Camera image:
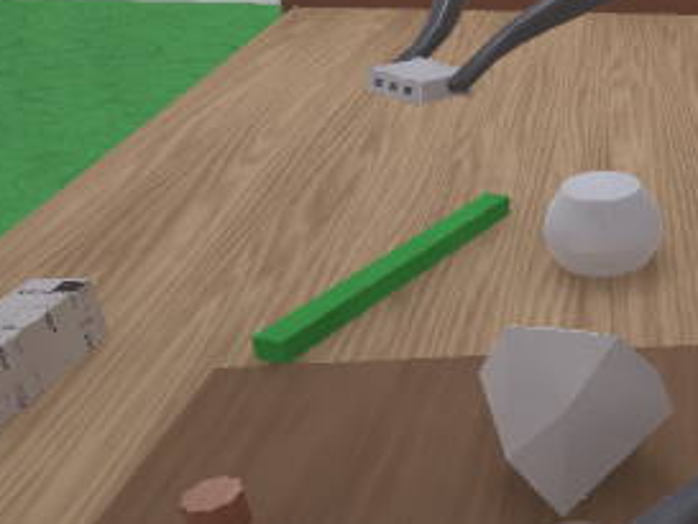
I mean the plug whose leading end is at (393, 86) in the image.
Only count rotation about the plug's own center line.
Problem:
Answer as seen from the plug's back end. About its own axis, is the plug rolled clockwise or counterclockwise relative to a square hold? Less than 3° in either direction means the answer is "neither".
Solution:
counterclockwise
